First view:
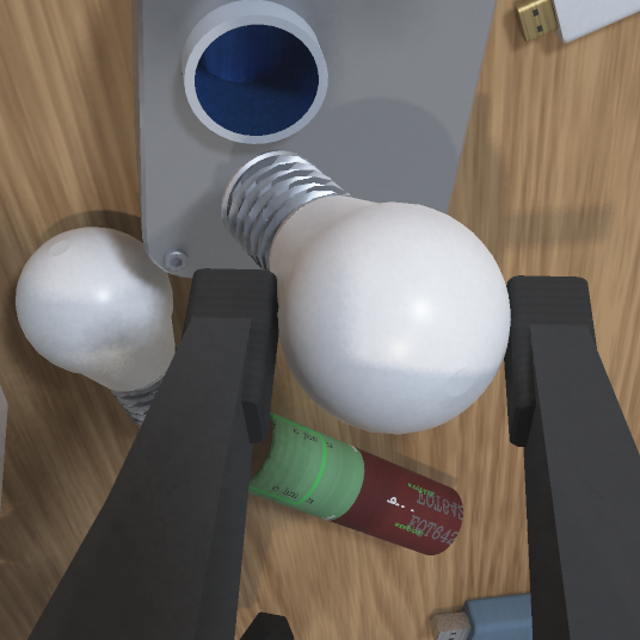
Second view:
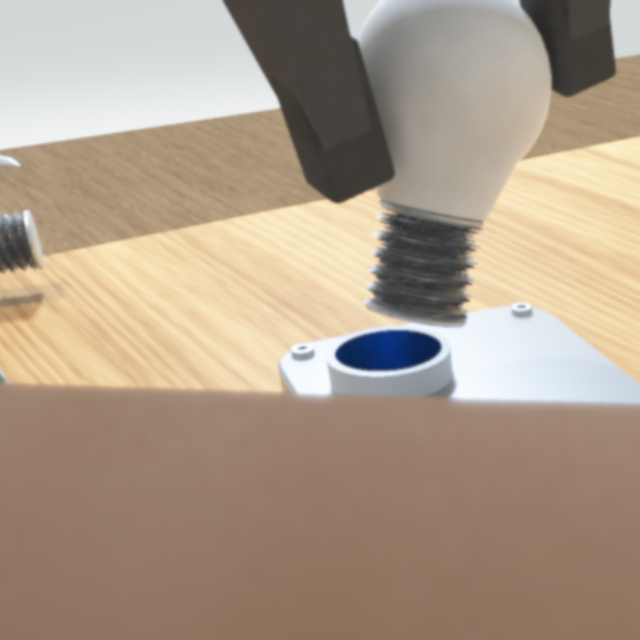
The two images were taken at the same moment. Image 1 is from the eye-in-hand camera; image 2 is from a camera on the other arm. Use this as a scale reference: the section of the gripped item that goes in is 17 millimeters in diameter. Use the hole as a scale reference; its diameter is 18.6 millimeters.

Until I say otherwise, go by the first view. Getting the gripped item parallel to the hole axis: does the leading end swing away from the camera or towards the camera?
towards

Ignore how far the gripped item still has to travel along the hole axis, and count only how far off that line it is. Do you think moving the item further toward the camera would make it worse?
No

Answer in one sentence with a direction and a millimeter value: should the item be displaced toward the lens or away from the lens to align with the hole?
It should be displaced 13.5 mm toward the lens.

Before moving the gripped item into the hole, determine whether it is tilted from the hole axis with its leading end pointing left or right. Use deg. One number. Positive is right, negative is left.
-20

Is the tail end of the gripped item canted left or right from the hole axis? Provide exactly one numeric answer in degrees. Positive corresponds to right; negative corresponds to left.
20
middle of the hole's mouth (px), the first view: [257, 82]
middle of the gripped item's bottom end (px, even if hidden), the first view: [270, 198]
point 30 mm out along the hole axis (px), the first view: [287, 197]
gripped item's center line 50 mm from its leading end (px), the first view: [458, 379]
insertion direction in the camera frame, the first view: [-0.26, -0.67, 0.69]
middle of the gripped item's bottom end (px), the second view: [415, 316]
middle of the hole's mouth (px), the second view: [388, 349]
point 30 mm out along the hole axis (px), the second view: [367, 175]
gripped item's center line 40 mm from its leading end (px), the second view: [457, 53]
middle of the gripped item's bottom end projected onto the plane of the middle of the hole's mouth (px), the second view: [422, 377]
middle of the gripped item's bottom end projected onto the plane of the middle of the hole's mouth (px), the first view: [260, 159]

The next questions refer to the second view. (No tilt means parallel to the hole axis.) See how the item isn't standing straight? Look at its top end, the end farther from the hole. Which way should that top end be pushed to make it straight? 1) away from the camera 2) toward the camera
2

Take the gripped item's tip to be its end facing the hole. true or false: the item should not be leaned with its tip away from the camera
false
